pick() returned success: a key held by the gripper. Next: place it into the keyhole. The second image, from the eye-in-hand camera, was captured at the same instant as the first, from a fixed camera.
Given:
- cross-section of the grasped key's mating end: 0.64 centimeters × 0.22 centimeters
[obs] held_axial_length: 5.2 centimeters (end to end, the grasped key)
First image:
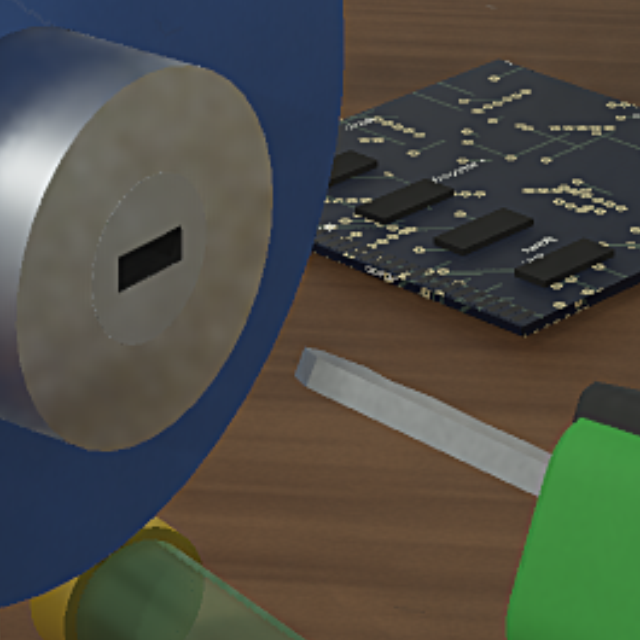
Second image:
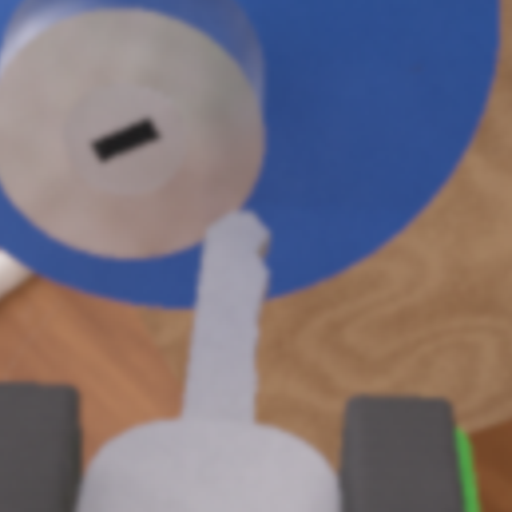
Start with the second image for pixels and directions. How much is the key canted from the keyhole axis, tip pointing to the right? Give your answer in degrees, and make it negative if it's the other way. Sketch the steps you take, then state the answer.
Tip at [241, 221]
30 mm back along its center line: [218, 433]
If it were straight, that would be at [237, 409]
The difference has a component of 17.0 px to the left
At about 11.57 px/mm, that's 17.0 / 11.57 = 1.5 mm
Its tail end leans asin(1.5 / 30) = 3° that way, so its tip points to the right
Answer: 3
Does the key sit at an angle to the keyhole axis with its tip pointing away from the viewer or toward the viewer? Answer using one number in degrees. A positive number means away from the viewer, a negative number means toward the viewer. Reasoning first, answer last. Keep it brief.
If it were straight, the key would be seen about 32° from end-on
It's seen about 37° from end-on
Its tail end leans 37 - 32 = 5° away from the viewer, so its tip points toward the viewer
Answer: -5
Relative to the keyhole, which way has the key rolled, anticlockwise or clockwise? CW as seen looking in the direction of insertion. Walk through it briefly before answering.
Across its tip, its midline runs from [231, 220] to [251, 222]
Matched to the keyhole, that would run from [232, 224] to [250, 218]
So it's rolled about 27° clockwise
Answer: Clockwise
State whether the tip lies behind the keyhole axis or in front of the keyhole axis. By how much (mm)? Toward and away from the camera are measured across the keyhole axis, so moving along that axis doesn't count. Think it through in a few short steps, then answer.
The second image: tip at [241, 221], keyhole at [125, 140]
The first image: tip at [307, 363], keyhole at [149, 258]
Let g be the gap along the axis, d the offset away from the second image's camera, and s the offset to the right in the second image
s ≈ 12.0 mm
In the second image it looks 6.2 mm out along the axis: 0.5 g + 0.87 d - 0.06 s = 6.2
In the first image it looks 13.0 mm out along the axis: 0.81 g + 0.01 d + 0.59 s = 13.0
Solving: g = 7.3 mm, d = 3.8 mm
Answer: 3.8 mm behind
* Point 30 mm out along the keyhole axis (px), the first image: [499, 370]
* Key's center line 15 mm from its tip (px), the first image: [465, 437]
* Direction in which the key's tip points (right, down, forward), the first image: [-0.77, -0.26, 0.58]
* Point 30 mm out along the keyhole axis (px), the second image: [104, 313]
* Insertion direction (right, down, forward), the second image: [0.02, -0.68, 0.74]
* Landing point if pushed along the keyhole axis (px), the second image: [242, 182]
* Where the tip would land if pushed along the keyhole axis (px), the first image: [228, 336]
